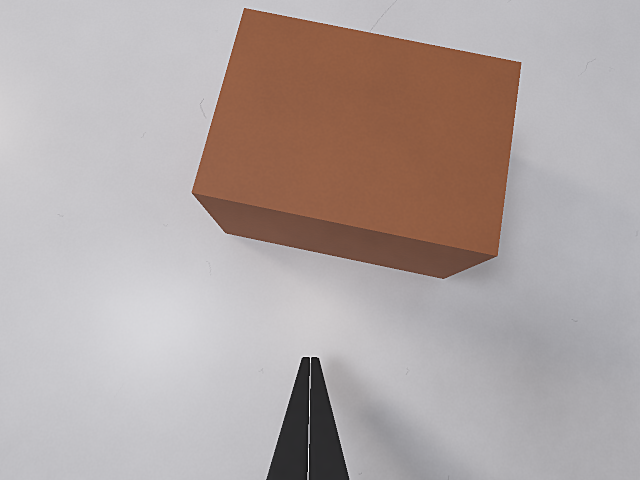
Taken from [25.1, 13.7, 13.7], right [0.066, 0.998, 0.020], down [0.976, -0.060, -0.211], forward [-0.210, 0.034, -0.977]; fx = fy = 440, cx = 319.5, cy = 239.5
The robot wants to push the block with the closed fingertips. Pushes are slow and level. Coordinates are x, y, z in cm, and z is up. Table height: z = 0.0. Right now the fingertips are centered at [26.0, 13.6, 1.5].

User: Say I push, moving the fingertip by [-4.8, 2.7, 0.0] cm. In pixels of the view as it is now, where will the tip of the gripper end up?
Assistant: [392, 193]

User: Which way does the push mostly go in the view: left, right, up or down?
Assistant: up

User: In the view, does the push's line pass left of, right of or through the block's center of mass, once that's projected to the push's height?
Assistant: Right of it

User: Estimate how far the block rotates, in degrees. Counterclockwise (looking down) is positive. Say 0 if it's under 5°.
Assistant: 23
